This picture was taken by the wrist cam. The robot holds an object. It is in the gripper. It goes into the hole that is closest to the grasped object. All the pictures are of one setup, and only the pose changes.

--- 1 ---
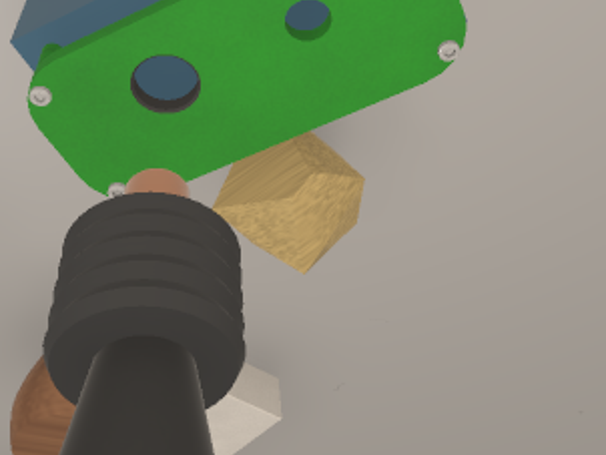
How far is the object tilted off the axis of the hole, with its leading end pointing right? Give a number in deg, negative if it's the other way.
0
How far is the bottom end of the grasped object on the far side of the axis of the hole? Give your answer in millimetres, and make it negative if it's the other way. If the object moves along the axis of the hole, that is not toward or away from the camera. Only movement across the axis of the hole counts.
+4.6
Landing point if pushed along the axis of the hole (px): (163, 103)

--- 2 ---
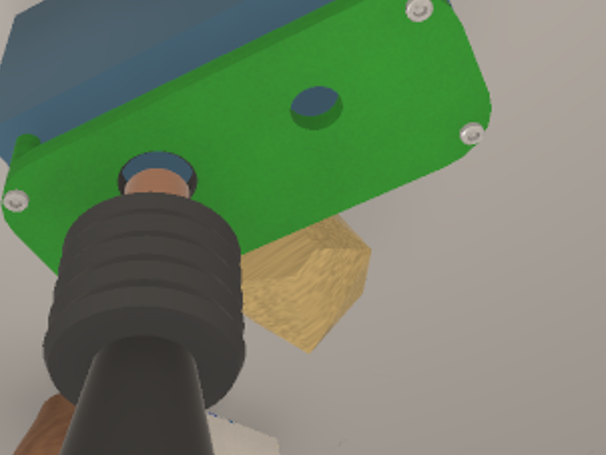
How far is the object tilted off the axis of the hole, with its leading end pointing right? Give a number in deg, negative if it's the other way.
+3
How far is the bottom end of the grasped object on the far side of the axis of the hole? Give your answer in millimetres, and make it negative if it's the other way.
+0.1
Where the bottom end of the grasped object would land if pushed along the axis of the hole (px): (157, 182)

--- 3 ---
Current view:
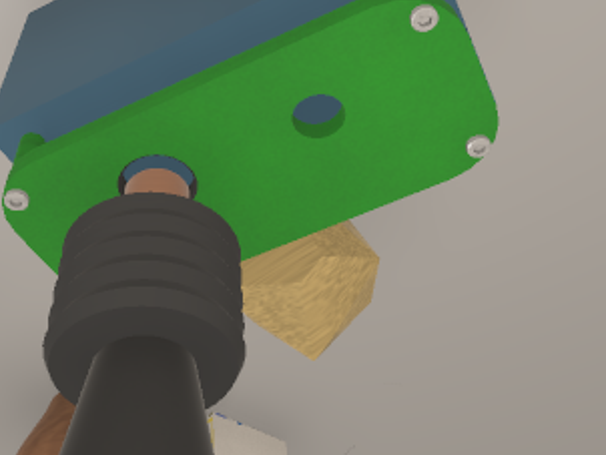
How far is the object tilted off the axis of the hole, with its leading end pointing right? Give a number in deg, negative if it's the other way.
0
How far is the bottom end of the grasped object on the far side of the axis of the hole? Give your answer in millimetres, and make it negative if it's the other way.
0.0
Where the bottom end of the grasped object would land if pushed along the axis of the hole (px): (157, 185)

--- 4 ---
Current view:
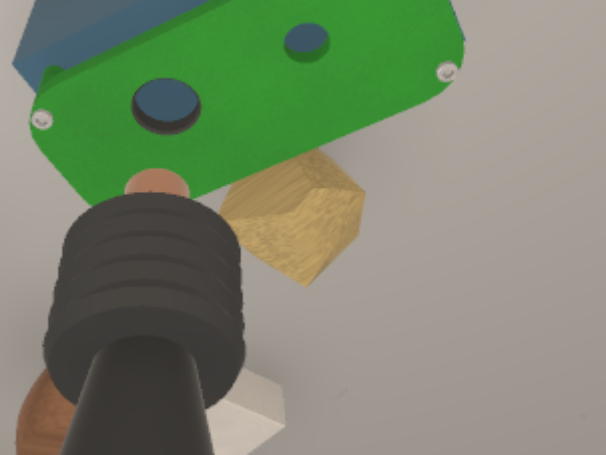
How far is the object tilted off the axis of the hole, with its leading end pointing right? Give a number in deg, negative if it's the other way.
0
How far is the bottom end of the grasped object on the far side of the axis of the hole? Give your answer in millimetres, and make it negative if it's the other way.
0.0
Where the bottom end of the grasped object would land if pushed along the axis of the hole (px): (163, 107)

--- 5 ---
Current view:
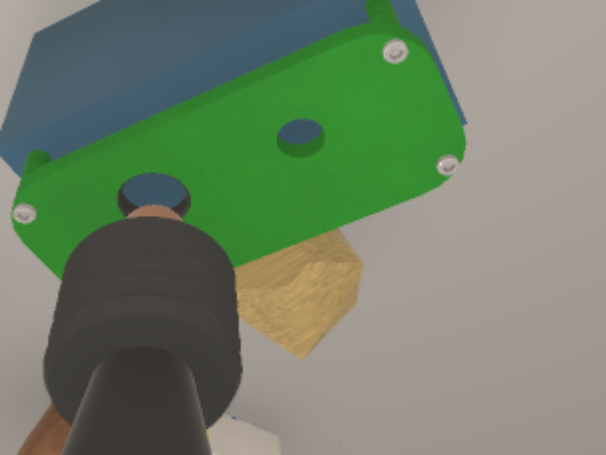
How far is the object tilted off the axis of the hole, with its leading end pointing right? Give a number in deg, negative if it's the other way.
0
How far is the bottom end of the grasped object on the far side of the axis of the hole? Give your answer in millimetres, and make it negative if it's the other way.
-2.3
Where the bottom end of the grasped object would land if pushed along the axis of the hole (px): (156, 192)

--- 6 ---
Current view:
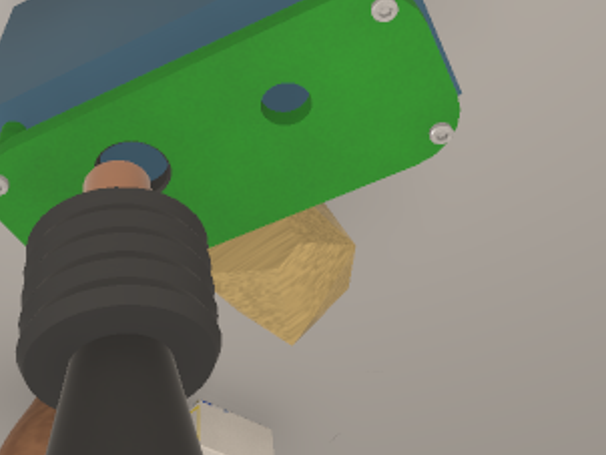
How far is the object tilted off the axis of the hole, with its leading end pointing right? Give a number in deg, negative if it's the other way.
-6
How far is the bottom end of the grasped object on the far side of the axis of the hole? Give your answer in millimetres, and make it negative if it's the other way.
-3.5
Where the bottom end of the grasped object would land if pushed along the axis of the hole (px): (121, 155)

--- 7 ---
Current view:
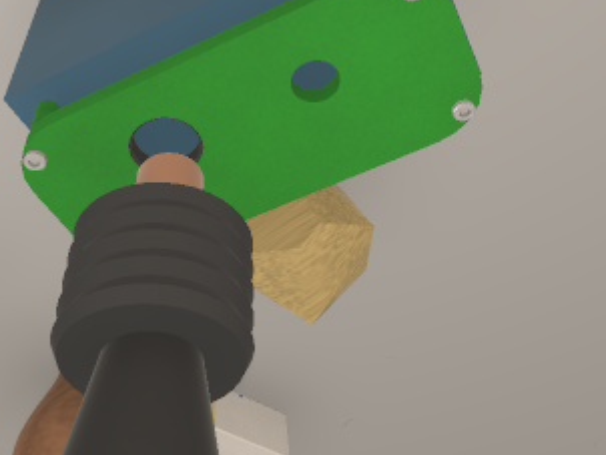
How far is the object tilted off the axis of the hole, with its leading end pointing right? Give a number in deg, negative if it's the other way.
+2
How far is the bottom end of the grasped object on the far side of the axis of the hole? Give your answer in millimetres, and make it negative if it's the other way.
-5.1
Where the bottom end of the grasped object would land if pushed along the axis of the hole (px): (173, 126)
